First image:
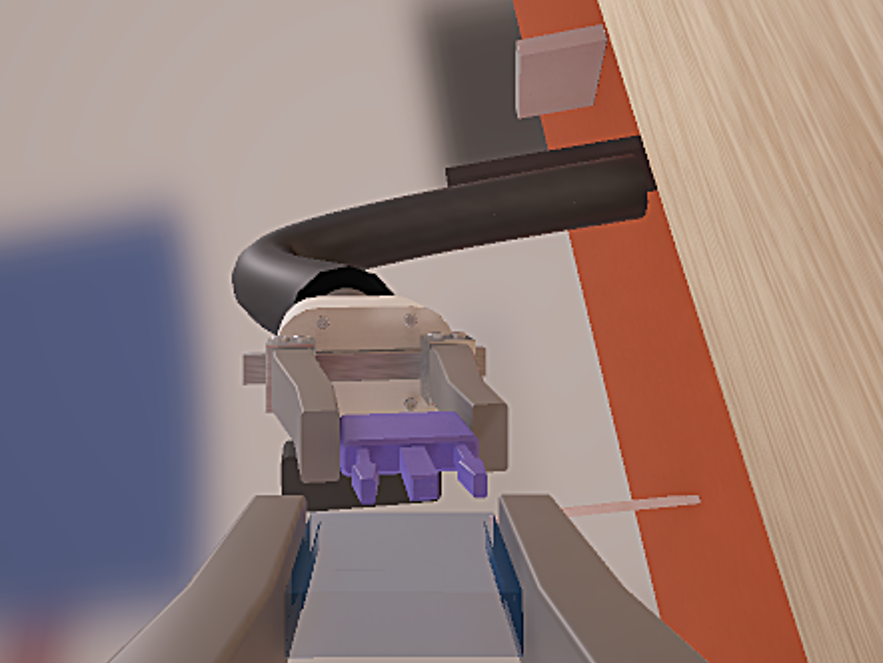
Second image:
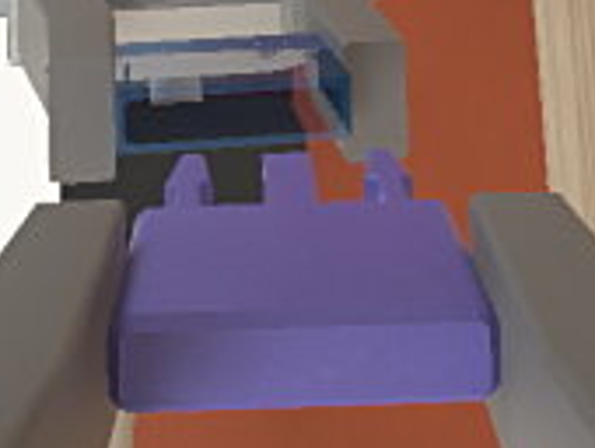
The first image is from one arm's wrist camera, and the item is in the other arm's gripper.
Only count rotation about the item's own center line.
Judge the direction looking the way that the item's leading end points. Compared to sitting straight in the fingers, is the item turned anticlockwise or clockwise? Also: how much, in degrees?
0°
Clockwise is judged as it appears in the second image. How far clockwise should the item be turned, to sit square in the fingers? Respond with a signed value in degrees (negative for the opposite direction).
0
